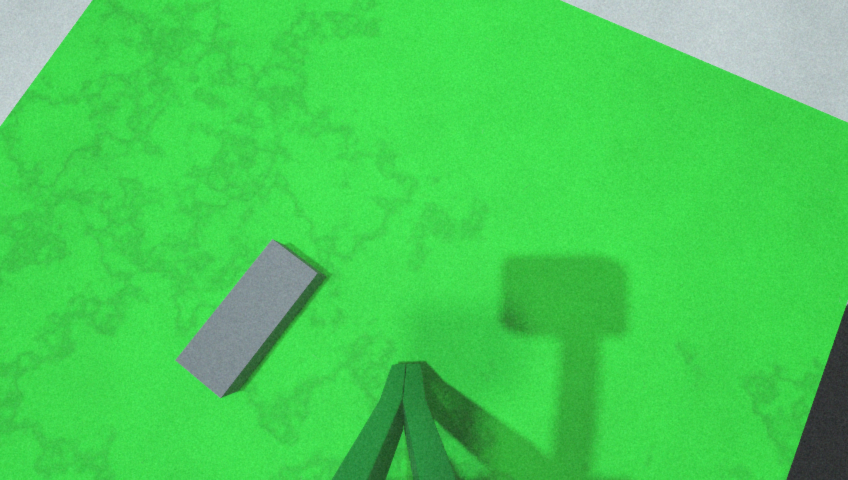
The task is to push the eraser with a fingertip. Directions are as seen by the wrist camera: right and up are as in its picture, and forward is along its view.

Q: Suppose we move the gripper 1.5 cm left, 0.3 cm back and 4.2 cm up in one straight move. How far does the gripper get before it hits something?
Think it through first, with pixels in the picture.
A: Path of the gripper's tip: (406, 377) to (363, 264)
Height above the table: 0.5 cm to 1.6 cm
Nothing is in the way.
Answer: All the way
